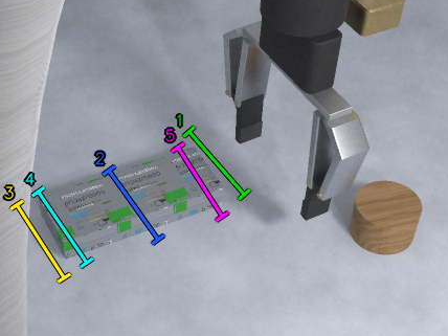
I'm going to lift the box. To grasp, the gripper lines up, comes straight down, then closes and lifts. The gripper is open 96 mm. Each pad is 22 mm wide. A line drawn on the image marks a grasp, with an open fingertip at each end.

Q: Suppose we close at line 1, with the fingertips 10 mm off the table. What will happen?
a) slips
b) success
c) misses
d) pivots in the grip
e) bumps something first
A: c
